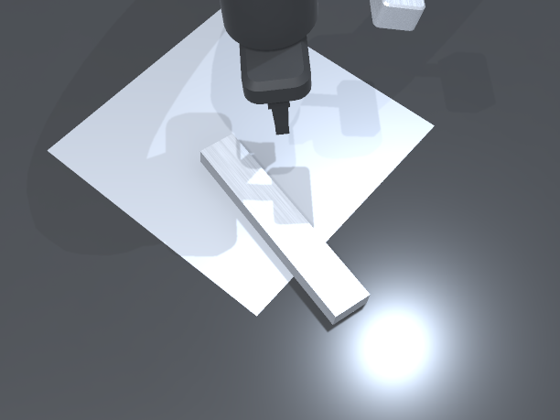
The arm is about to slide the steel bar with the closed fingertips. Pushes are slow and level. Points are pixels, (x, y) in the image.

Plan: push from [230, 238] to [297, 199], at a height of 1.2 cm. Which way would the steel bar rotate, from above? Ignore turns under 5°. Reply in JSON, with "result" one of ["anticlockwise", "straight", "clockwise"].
{"result": "clockwise"}
